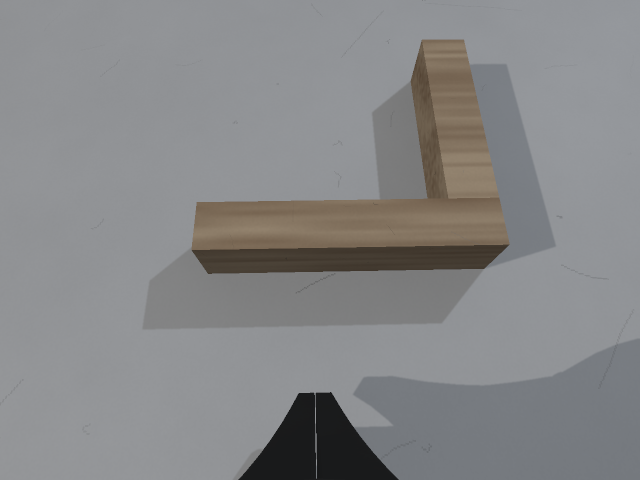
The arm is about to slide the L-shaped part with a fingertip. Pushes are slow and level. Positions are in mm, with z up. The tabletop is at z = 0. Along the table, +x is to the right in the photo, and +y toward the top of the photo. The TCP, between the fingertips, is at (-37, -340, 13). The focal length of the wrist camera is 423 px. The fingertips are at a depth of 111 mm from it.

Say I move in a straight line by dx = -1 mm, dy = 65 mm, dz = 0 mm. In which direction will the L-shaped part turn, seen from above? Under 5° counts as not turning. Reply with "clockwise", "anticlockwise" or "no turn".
clockwise

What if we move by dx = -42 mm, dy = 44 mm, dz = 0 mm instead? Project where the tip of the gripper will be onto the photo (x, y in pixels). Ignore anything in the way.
(176, 245)
